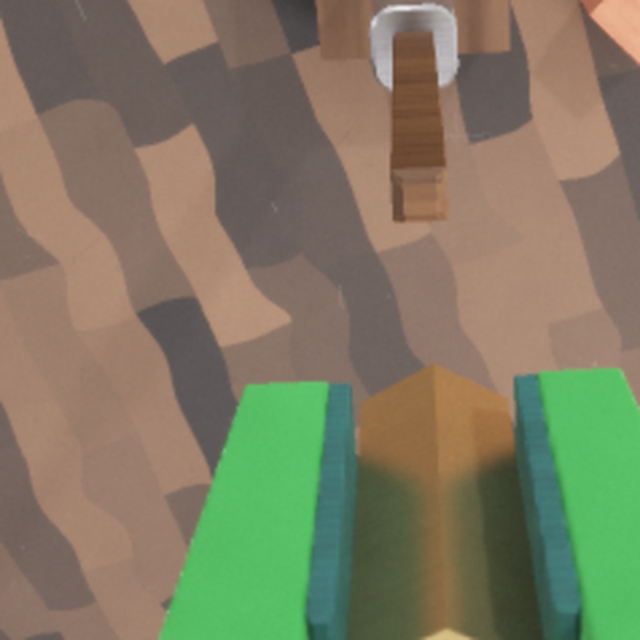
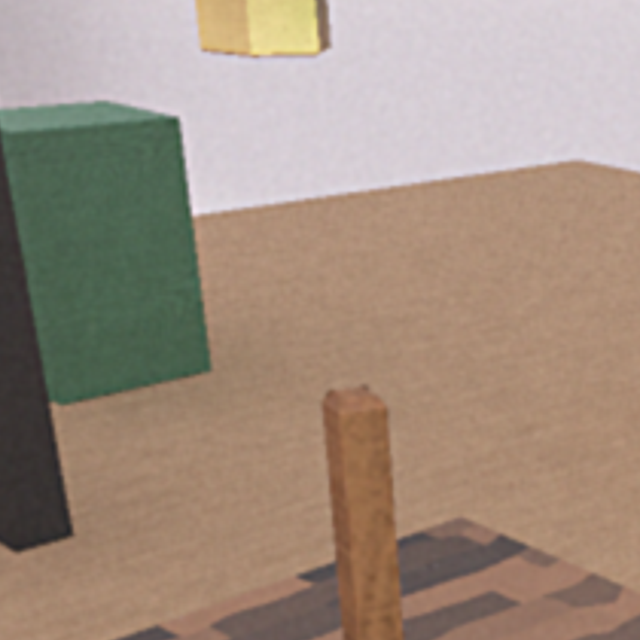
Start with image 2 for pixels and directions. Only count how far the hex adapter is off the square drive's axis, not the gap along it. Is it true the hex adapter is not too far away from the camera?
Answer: Yes

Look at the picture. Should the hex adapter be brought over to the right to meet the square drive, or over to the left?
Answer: right

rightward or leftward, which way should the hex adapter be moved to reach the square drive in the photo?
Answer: rightward
